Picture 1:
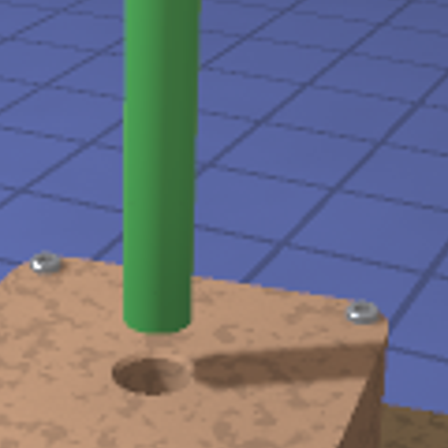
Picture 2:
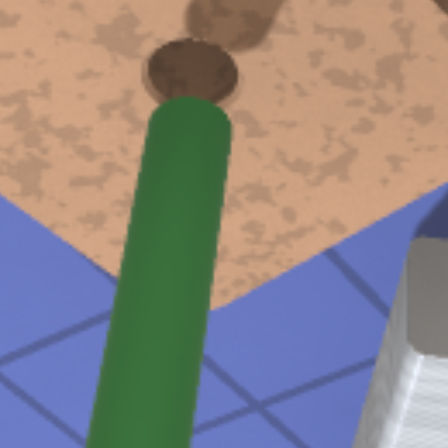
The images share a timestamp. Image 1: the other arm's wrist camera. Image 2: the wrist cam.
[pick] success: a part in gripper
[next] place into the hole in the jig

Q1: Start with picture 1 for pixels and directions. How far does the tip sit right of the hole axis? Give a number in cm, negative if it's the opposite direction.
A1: 0.07
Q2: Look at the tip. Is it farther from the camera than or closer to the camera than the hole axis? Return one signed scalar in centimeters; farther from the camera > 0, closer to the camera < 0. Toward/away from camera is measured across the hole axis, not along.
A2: -0.06
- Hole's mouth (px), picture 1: [154, 372]
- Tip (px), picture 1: [157, 318]
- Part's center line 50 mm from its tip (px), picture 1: [162, 17]
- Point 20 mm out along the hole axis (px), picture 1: [152, 263]
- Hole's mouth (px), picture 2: [192, 77]
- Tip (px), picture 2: [190, 128]
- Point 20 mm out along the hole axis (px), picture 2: [175, 181]
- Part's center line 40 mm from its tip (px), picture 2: [151, 366]
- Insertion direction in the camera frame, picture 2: [0.00, -0.67, 0.74]
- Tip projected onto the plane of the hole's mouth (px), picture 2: [198, 75]
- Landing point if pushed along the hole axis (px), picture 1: [158, 374]
